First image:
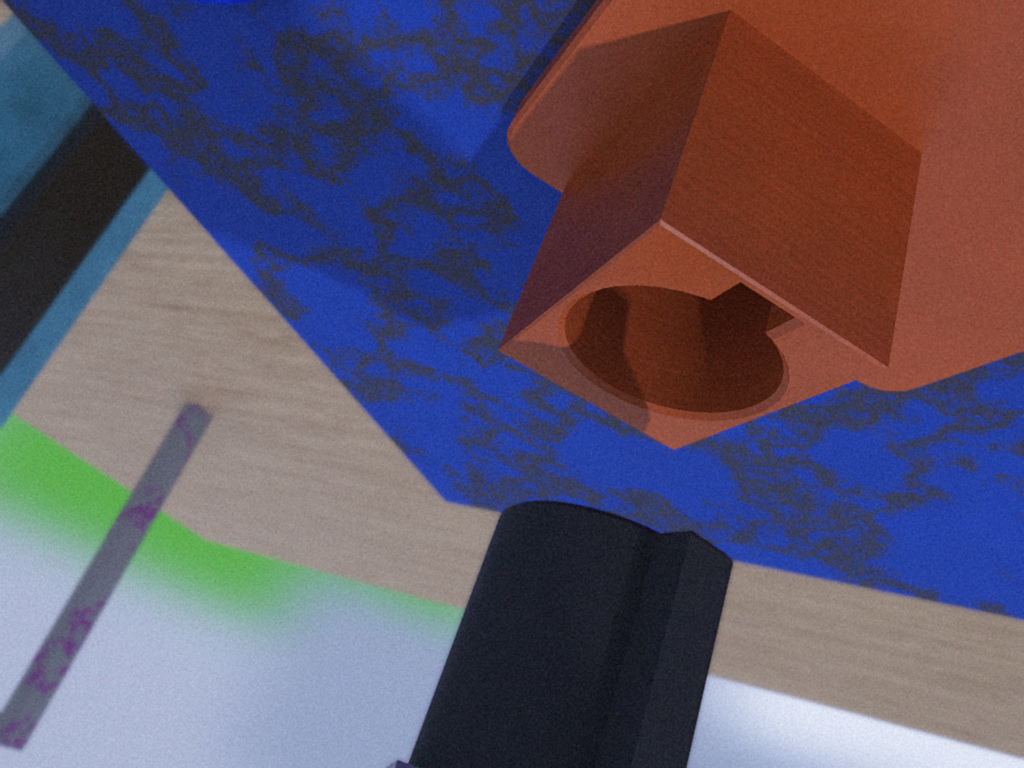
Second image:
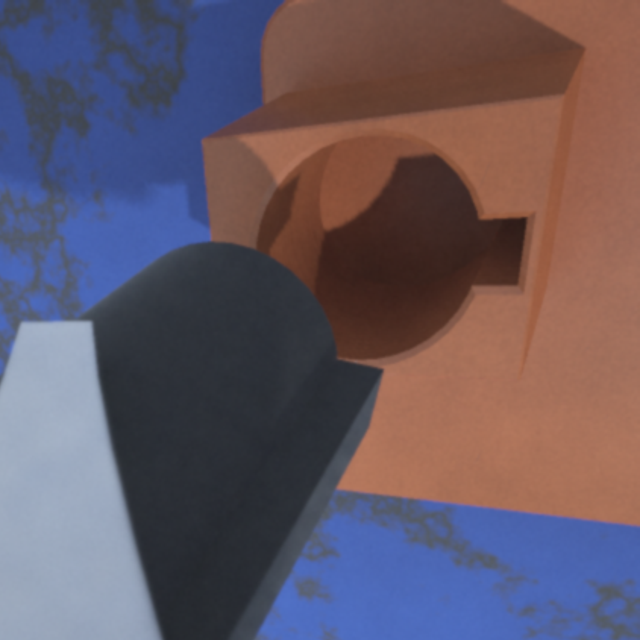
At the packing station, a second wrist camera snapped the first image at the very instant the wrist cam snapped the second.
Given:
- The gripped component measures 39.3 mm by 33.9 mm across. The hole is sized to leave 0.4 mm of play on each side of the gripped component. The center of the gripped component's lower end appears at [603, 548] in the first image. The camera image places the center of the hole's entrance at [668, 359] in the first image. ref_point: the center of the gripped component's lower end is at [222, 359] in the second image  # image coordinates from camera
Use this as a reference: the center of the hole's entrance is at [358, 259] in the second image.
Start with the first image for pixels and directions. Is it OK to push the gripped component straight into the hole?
Not yet. Turn the gripped component 11° counterclockwise, as seen from its tail end. Shift the gripped component 1.1 mm right and 12.7 mm closer to the camera. Then push it straight in.
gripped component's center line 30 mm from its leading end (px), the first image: [543, 746]
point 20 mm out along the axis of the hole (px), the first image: [634, 472]
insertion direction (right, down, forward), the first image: [0.33, -0.83, 0.44]
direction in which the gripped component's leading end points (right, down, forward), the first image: [0.33, -0.83, 0.44]
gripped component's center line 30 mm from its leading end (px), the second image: [125, 464]
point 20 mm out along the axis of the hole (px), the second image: [320, 306]
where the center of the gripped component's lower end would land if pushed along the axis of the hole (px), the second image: [286, 290]
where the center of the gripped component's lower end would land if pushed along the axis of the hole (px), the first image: [650, 395]
